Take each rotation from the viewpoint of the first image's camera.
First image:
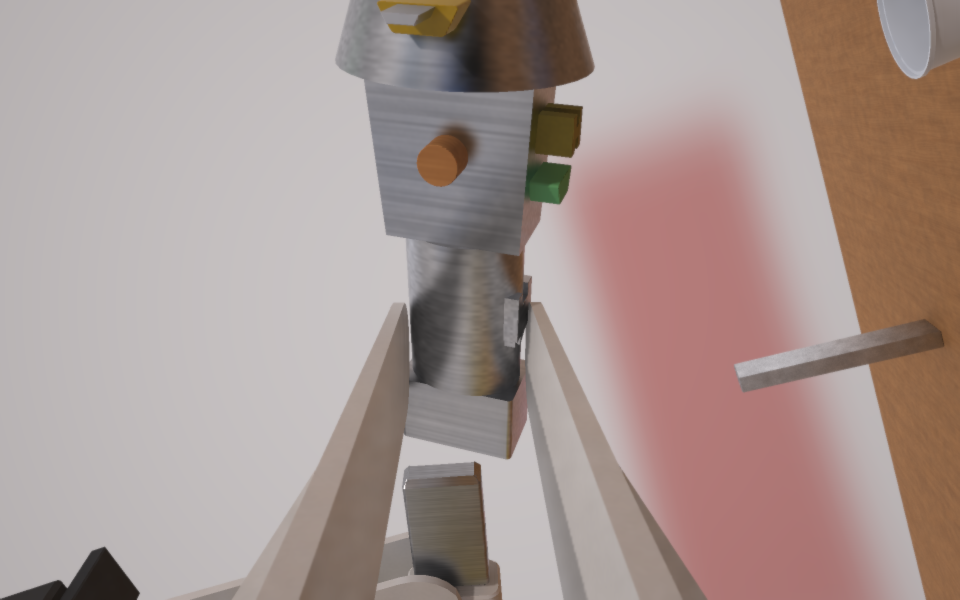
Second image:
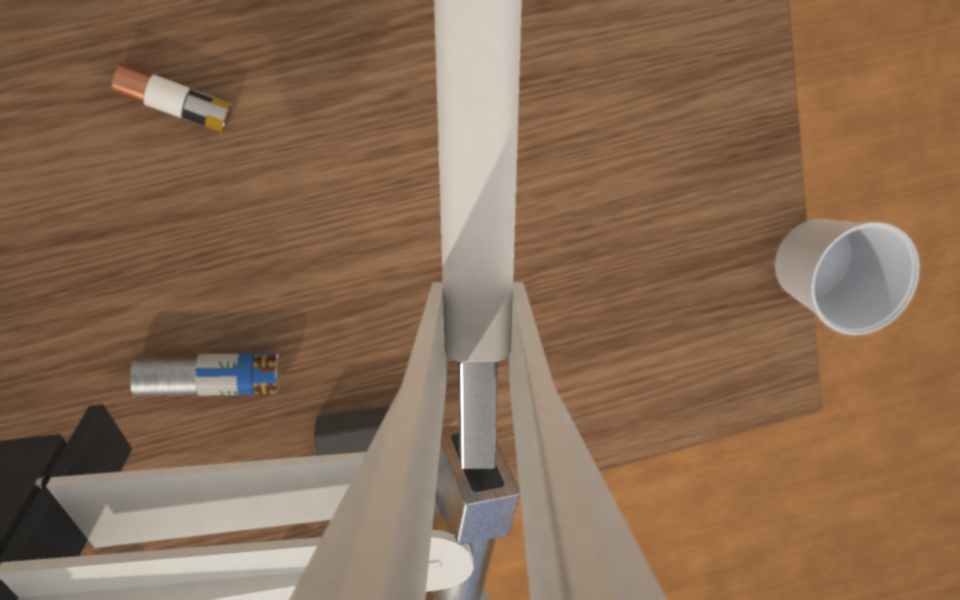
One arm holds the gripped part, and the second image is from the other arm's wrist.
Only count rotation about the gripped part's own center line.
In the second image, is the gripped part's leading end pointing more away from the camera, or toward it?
toward
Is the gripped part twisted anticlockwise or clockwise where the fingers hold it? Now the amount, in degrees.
clockwise, 19 deg
